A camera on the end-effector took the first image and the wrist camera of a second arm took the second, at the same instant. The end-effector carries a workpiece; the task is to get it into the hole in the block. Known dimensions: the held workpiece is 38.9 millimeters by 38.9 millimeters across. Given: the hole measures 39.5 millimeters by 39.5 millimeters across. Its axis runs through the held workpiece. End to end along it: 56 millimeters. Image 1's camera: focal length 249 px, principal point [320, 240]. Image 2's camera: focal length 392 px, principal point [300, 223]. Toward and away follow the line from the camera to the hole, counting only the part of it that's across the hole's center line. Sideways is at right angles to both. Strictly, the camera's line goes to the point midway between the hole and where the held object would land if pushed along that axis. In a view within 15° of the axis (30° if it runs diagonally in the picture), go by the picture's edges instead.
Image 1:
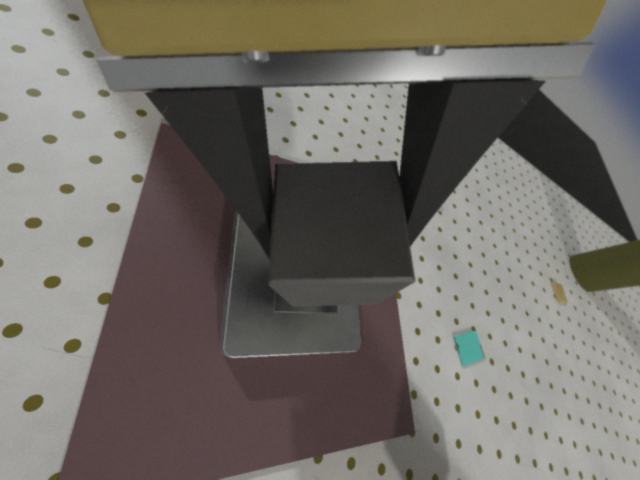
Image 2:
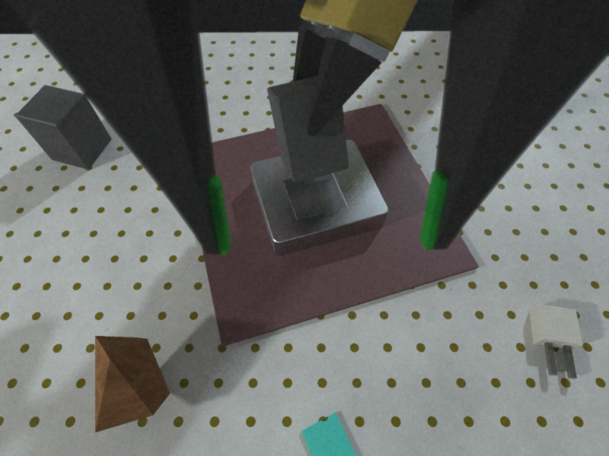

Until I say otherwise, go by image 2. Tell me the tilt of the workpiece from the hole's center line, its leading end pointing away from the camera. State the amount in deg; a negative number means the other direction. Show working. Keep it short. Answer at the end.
If it were straight, the workpiece would be seen about 39° from end-on
It's seen about 65° from end-on
Its back end leans 65 - 39 = 26° farther from the camera, so its leading end points closer to the camera
Answer: -26
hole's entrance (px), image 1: [308, 278]
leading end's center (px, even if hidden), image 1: [332, 265]
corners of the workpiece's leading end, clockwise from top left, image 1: [296, 232], [366, 230], [373, 302], [295, 304]
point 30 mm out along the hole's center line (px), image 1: [332, 265]
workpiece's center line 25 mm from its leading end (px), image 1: [334, 249]
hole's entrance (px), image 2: [314, 192]
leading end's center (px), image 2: [313, 165]
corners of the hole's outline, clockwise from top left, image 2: [283, 179], [329, 167], [346, 205], [297, 219]
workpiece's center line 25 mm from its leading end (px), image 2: [308, 132]
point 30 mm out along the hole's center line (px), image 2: [315, 168]
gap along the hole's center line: 32.0 mm
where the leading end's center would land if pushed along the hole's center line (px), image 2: [313, 191]
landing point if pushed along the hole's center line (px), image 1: [307, 279]
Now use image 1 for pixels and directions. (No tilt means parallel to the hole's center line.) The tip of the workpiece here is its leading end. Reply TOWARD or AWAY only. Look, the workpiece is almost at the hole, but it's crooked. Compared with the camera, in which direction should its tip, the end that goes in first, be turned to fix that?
TOWARD
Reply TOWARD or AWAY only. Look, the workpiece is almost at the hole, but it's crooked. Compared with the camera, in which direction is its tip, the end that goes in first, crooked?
AWAY
